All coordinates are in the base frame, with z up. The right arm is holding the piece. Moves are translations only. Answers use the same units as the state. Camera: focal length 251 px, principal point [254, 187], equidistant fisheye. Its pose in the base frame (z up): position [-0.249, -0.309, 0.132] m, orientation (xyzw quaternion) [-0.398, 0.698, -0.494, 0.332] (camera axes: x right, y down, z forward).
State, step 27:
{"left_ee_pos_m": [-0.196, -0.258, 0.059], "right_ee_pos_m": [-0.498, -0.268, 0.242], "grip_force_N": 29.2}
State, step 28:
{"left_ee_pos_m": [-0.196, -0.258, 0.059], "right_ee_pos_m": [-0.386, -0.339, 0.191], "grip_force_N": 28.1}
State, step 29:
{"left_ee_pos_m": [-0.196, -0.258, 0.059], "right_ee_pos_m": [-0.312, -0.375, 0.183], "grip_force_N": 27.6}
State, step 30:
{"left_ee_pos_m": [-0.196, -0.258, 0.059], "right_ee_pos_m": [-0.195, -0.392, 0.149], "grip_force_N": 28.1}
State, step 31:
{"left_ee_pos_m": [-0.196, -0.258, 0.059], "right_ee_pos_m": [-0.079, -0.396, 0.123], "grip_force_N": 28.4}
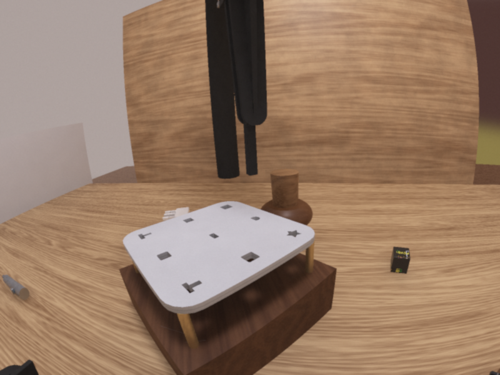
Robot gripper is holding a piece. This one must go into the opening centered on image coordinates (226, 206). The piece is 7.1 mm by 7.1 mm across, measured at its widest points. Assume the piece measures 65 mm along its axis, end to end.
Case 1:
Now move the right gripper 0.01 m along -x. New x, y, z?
[-0.089, -0.396, 0.123]
